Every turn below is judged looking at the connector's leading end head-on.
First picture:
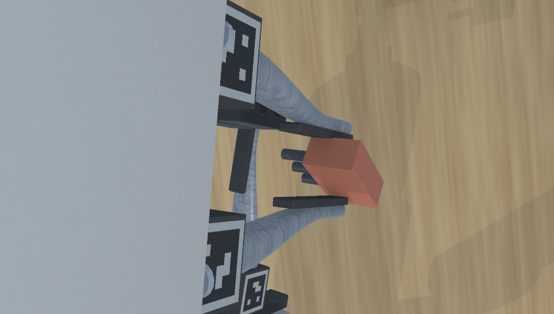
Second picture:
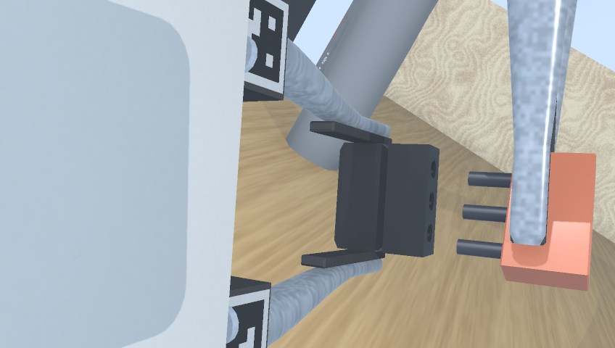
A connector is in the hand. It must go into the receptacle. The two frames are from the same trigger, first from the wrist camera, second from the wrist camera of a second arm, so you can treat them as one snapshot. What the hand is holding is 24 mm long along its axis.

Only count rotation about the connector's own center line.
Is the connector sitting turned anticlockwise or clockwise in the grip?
anticlockwise

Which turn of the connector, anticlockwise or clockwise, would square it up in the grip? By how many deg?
clockwise, 25.2°
